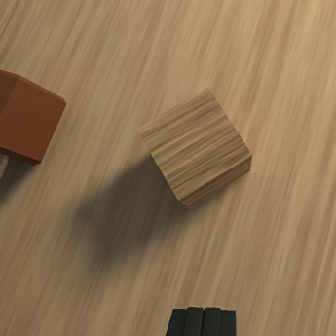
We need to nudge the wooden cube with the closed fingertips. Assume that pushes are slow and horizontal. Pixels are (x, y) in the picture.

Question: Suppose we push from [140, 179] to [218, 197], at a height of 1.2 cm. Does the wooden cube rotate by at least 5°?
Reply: Yes.

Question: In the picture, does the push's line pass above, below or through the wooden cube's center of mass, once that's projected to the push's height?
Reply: Below it

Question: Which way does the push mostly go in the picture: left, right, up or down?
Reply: right
